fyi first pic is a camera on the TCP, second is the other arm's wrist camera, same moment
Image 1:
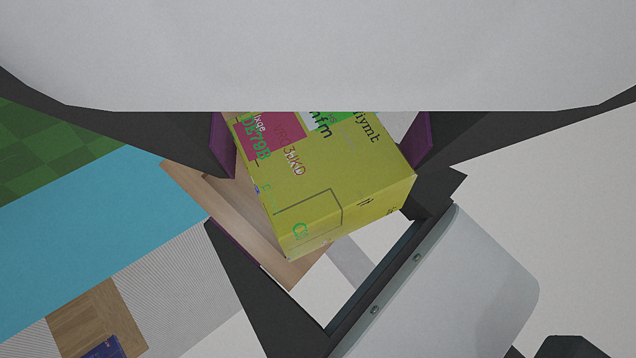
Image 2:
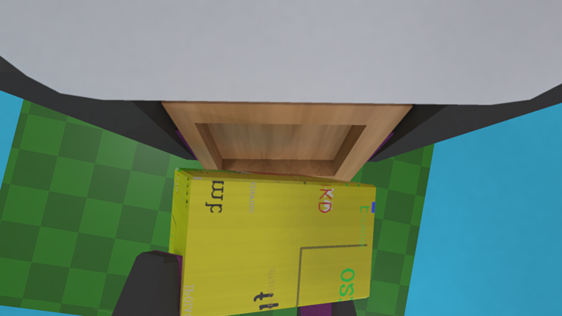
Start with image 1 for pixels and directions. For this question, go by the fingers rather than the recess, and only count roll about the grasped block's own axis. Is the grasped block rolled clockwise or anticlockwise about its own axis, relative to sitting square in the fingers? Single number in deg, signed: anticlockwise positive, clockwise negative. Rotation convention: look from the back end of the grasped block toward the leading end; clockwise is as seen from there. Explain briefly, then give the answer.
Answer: Across its leading end, its midline runs from x=266, y=208 to x=369, y=161
Square in the fingers, that would run from x=262, y=185 to x=376, y=182
So it's rolled about 25° anticlockwise
Final answer: 25
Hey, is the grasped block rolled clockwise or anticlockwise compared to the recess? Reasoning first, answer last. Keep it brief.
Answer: Across its leading end, its midline runs from x=266, y=208 to x=369, y=161
Matched to the recess, that would run from x=279, y=225 to x=355, y=146
So it's rolled about 22° clockwise
Final answer: Clockwise
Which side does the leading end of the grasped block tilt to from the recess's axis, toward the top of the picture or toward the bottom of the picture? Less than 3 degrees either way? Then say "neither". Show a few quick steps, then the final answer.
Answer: Leading end at x=319, y=184
30 mm back along its center line: x=316, y=154
If it were straight, that would be at x=332, y=173
The difference has a component of 19.1 px toward the top of the picture
At about 2.31 px/mm, that's 19.1 / 2.31 = 8.3 mm
Its back end leans asin(8.3 / 30) = 16° that way, so its leading end points toward the bottom of the picture
Final answer: Down
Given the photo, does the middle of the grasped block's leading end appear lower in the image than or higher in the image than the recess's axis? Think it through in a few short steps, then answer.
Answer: Leading end at x=319, y=184, recess at x=284, y=176
Gap along the axis ≈ 14.4 mm
Pushed straight in, it lands at x=314, y=188
Its miss has a component of 11.1 px toward the bottom of the picture
Scale that way ≈ 1.82 px/mm
Offset = 11.1 / 1.82 = 6.1 mm
Final answer: Lower
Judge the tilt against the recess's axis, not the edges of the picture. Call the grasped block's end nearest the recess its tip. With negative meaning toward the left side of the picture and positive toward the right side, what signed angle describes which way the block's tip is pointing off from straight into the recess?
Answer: +12°
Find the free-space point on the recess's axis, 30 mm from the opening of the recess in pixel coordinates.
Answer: x=289, y=164
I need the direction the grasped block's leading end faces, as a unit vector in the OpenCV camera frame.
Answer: [0.05, 0.44, 0.90]
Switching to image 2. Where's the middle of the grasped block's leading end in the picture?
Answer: x=261, y=174
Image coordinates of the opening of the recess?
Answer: x=279, y=155
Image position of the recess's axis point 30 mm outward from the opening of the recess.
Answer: x=278, y=222
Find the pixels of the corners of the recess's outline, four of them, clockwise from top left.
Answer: x=194, y=122, x=367, y=125, x=334, y=176, x=221, y=175
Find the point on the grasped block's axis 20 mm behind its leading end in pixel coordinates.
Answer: x=258, y=227
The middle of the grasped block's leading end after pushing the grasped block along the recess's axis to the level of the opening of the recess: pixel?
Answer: x=262, y=140
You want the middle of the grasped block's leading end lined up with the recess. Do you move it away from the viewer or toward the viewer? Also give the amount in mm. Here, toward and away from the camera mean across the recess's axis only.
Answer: 16.1 mm away
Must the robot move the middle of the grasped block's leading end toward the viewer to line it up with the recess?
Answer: No
